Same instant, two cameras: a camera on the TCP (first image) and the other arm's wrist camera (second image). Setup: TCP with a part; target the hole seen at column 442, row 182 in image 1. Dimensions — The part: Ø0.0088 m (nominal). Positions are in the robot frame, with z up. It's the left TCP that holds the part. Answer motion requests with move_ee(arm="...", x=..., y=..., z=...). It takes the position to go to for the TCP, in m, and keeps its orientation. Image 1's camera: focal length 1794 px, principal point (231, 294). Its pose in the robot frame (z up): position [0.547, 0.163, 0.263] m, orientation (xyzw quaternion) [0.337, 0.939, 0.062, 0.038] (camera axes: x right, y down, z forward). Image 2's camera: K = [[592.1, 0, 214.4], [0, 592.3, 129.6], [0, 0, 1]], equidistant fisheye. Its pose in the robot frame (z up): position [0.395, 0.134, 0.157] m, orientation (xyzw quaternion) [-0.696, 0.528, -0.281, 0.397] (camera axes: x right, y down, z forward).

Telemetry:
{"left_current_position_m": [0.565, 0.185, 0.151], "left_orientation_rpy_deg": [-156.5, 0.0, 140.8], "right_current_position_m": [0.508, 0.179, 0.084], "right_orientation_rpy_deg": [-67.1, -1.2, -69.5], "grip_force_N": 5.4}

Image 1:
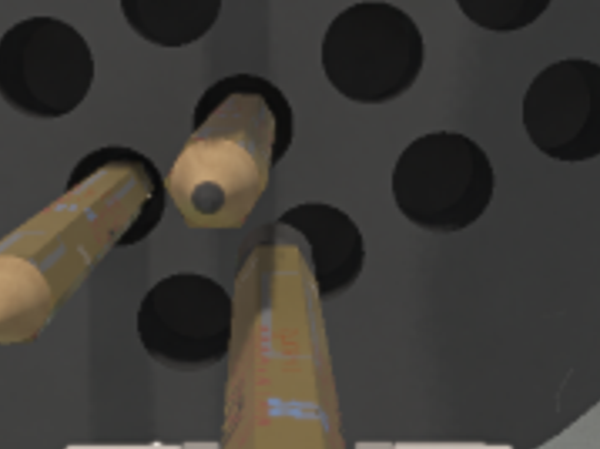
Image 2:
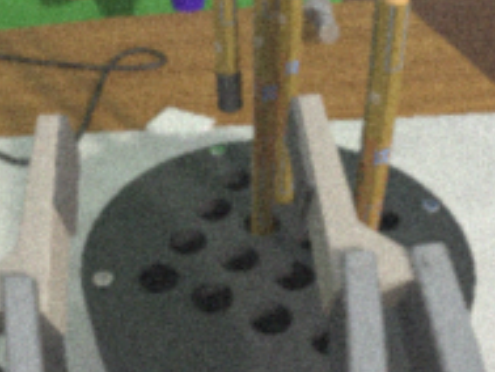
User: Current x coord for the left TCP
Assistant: 0.565

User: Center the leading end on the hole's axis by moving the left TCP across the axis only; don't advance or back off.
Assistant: move_ee(arm="left", x=0.544, y=0.196, z=0.151)

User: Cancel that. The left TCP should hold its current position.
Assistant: move_ee(arm="left", x=0.565, y=0.185, z=0.151)

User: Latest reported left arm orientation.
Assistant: [-156.5, 0.0, 140.8]
